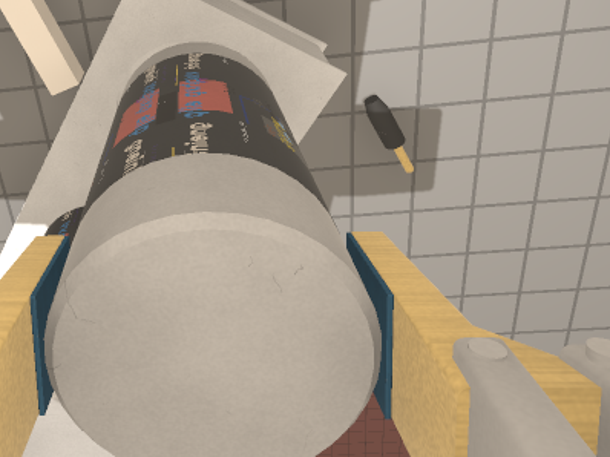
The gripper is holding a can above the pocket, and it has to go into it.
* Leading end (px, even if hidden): (196,116)
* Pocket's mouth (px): (193,112)
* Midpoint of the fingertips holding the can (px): (206,283)
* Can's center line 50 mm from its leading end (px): (200,175)
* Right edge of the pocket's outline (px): (271,112)
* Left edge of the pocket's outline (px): (116,113)
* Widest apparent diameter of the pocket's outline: 155 px
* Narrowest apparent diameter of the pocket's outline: 139 px
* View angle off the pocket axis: 26 degrees
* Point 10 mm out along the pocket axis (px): (193,124)
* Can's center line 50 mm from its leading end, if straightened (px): (198,189)
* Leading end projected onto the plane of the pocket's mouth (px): (196,111)
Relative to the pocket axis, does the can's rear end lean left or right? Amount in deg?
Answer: Right, 1 degree
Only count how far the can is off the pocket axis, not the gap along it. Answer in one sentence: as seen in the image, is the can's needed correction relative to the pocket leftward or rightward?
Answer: Its needed correction is leftward.
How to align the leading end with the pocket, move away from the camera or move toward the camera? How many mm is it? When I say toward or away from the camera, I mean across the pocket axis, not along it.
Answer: Away, 0.7 mm
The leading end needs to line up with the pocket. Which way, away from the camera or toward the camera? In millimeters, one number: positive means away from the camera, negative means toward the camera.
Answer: 0.7
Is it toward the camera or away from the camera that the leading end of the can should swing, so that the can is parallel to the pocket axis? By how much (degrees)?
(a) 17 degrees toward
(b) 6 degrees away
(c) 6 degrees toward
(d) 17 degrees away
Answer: c
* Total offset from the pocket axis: 1.5 mm
